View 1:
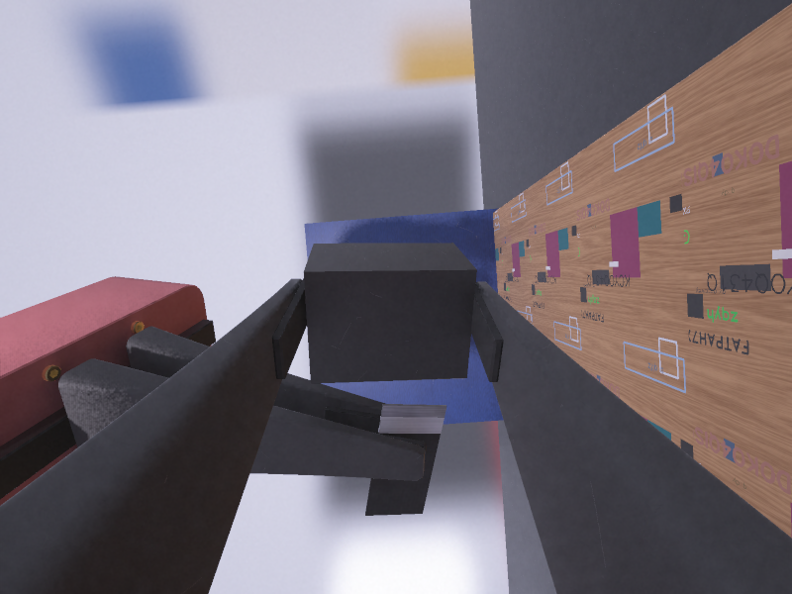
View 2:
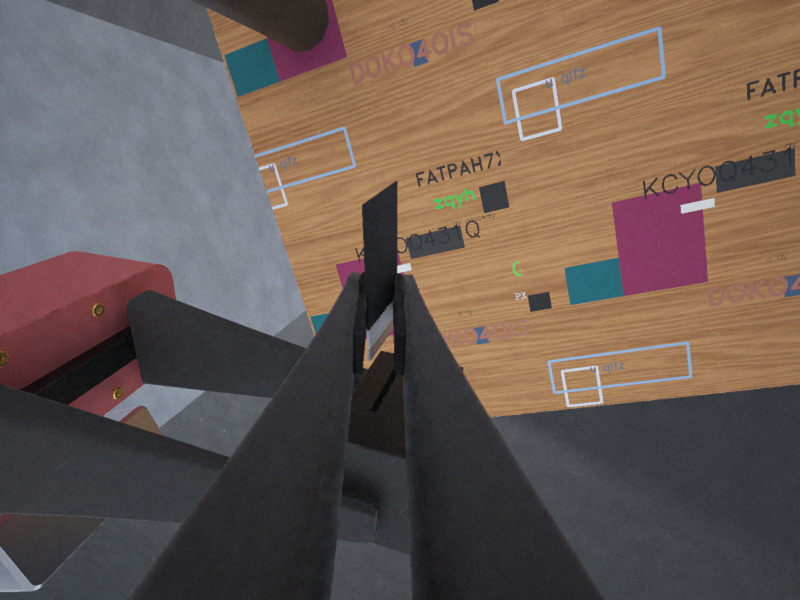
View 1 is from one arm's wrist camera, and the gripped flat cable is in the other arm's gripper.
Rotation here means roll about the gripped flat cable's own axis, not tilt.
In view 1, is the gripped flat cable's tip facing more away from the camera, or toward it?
Toward
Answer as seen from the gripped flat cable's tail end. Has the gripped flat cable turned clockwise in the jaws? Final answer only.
Yes
